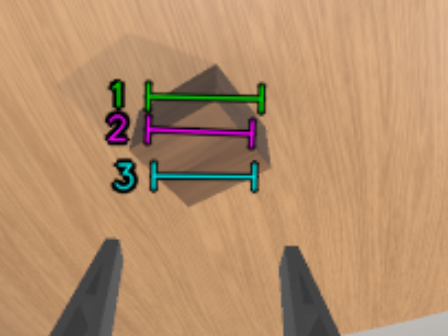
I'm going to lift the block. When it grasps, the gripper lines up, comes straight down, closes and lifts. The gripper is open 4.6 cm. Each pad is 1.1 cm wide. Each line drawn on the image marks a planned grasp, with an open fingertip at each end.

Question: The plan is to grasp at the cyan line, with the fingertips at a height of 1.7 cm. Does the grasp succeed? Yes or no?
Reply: No
